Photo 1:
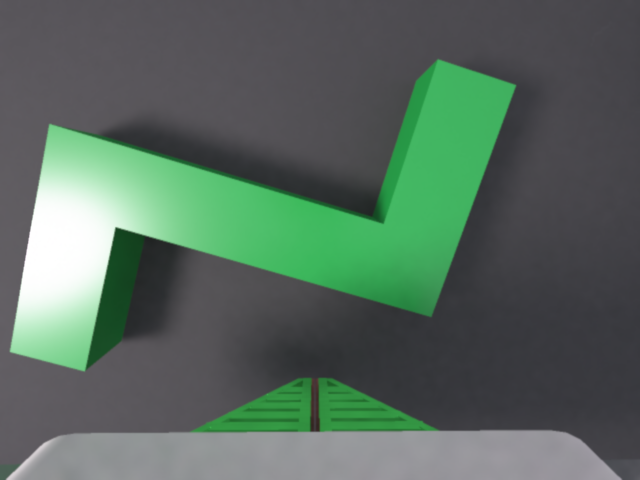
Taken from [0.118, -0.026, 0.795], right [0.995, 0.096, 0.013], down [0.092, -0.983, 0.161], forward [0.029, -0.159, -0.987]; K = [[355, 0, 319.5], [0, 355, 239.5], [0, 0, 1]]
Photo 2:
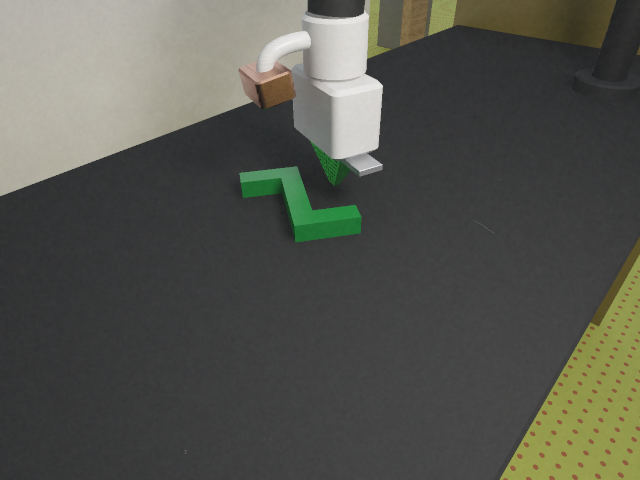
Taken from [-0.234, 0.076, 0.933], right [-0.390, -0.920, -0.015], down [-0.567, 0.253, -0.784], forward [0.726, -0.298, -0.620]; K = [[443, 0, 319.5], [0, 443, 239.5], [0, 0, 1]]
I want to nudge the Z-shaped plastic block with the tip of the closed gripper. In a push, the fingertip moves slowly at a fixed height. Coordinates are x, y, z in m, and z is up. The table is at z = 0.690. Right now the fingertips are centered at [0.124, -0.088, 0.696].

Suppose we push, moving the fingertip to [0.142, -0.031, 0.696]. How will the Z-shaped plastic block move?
It slides, and turns counterclockwise by about 25° (seen from above).
